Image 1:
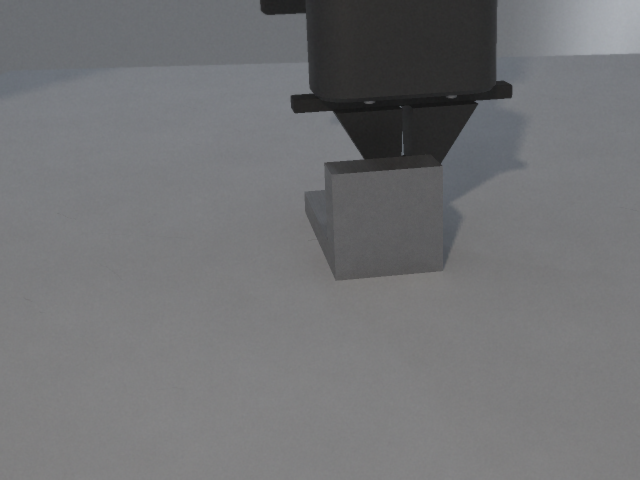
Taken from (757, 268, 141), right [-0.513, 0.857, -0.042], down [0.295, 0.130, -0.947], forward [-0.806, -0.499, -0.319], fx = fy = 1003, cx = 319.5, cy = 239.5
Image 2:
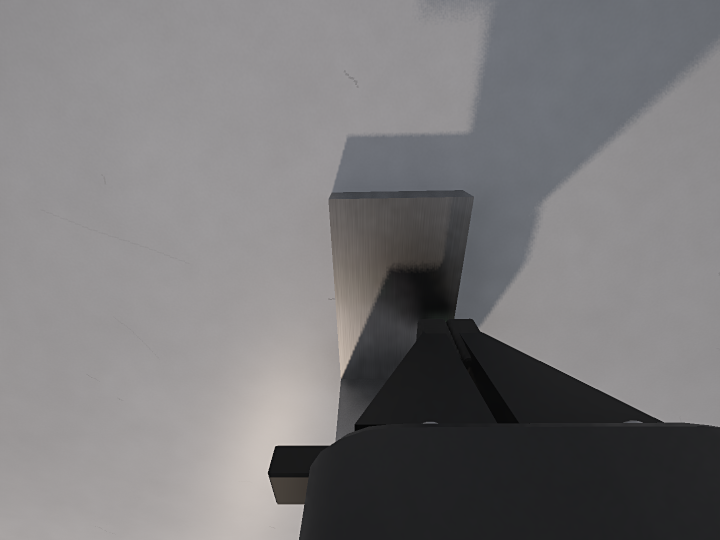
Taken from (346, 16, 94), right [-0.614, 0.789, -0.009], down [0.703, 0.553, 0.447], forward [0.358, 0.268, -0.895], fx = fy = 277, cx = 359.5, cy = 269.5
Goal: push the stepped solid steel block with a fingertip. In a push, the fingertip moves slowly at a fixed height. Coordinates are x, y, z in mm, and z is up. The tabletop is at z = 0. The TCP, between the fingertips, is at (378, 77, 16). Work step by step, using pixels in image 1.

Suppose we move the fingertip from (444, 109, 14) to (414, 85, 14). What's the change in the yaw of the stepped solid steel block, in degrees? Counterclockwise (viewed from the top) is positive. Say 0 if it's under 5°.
Center of mass: (373, 219)
Path: (401, 261) to (380, 230)
The line of the push goes through the center of mass.
That leaves almost no lever to turn it.
Answer: 0
